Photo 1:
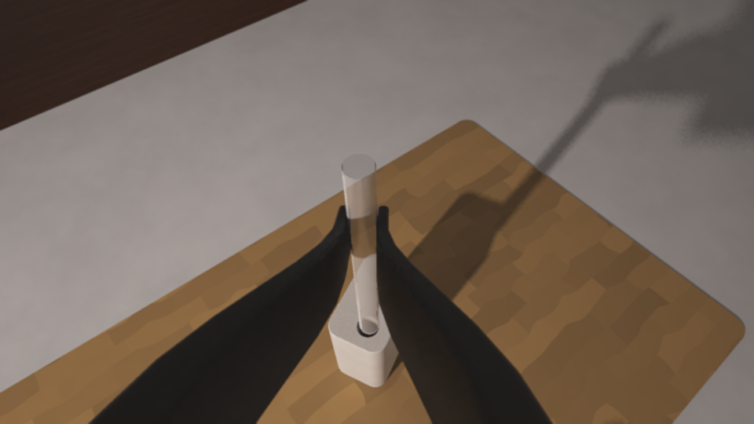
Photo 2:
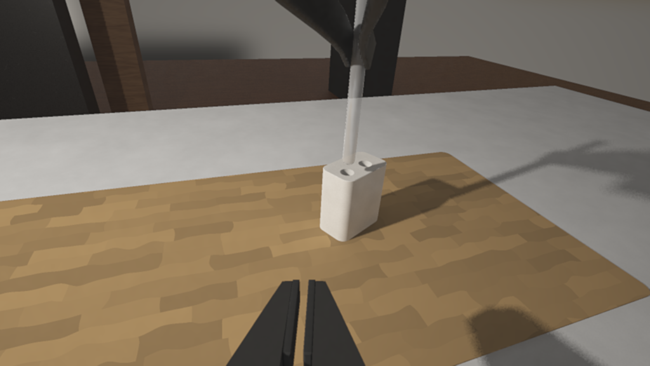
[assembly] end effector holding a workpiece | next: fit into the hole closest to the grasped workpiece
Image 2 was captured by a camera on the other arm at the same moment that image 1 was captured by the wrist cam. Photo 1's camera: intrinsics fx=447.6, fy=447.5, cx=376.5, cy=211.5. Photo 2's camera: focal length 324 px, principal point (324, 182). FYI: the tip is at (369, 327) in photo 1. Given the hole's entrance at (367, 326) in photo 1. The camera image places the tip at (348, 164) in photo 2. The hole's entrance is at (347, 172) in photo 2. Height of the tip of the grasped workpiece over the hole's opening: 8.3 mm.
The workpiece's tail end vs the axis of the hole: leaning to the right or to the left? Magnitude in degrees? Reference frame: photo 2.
0.0 degrees
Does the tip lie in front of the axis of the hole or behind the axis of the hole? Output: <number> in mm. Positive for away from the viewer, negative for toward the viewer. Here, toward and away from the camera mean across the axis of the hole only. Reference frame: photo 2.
-3.9
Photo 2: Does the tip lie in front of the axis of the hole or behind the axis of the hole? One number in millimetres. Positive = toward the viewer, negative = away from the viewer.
+3.9
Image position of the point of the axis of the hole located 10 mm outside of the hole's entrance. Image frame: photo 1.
(367, 317)
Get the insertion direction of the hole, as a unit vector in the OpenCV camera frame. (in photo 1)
[0.01, 0.60, 0.80]
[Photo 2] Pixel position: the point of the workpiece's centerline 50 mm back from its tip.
(356, 87)
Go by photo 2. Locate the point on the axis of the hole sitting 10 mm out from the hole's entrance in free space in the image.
(348, 159)
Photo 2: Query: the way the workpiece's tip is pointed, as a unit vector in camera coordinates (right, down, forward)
[-0.05, 0.86, 0.51]
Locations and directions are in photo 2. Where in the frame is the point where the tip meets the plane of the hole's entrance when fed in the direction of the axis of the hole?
(347, 175)
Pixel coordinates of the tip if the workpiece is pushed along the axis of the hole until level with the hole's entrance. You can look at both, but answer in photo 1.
(370, 334)
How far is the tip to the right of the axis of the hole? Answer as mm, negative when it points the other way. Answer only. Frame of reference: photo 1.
+0.8
